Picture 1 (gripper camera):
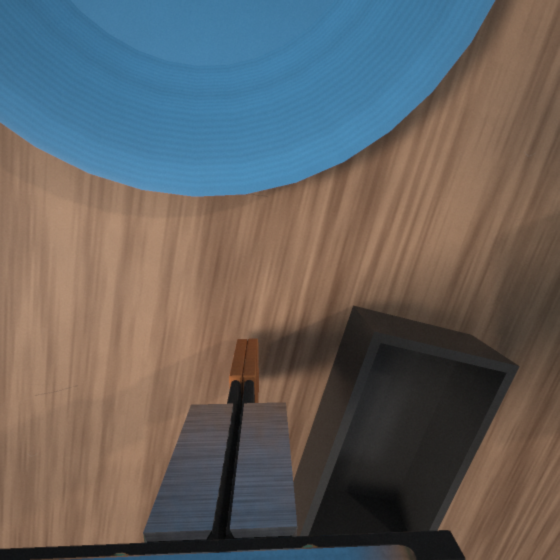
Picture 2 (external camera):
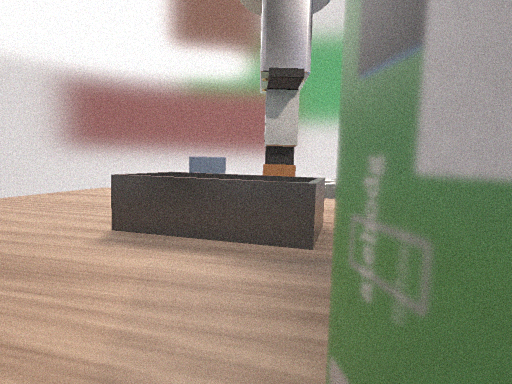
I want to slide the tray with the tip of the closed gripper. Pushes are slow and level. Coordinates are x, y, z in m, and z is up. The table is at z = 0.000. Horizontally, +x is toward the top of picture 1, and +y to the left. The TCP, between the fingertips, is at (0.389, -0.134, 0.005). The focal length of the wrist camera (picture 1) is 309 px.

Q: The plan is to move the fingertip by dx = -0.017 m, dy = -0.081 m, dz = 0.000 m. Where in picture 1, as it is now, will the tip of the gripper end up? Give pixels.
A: (411, 389)

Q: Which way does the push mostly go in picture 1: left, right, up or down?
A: right

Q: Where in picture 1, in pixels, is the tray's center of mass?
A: (384, 428)

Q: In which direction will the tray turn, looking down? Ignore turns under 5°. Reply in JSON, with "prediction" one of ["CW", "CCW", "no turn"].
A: {"prediction": "CW"}

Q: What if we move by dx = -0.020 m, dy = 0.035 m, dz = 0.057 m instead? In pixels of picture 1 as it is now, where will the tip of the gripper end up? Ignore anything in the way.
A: (128, 513)

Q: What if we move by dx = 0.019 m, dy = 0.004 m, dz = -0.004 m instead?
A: (239, 321)

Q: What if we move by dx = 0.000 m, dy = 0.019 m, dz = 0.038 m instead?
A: (190, 416)
